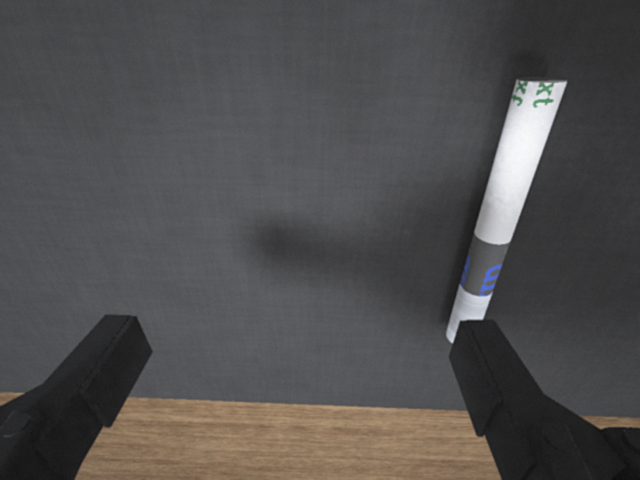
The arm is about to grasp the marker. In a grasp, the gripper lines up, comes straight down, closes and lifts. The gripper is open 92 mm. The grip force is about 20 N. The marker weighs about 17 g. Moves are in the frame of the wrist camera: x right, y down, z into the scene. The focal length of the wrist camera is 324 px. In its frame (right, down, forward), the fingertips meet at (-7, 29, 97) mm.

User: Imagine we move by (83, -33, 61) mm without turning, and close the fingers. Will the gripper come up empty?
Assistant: No
